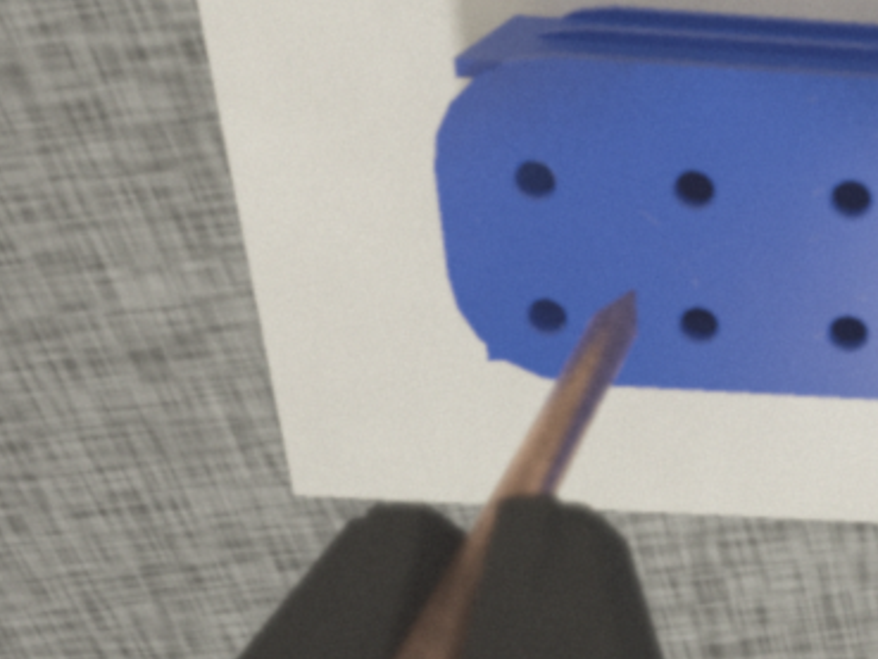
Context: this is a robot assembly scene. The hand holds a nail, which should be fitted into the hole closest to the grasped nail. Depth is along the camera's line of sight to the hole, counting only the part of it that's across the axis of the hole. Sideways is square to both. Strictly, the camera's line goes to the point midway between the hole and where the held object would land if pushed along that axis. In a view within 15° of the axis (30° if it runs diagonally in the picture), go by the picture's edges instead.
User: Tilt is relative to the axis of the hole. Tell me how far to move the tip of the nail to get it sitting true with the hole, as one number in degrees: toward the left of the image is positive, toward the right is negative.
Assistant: -2°

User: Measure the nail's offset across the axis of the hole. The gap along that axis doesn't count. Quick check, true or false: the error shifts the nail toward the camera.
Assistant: False

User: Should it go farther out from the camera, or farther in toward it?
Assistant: Farther in toward the camera, 1 mm.

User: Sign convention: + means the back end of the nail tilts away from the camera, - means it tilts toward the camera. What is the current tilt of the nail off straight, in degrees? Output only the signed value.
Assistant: -2

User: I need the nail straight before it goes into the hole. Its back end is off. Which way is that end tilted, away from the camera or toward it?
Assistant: Toward the camera.
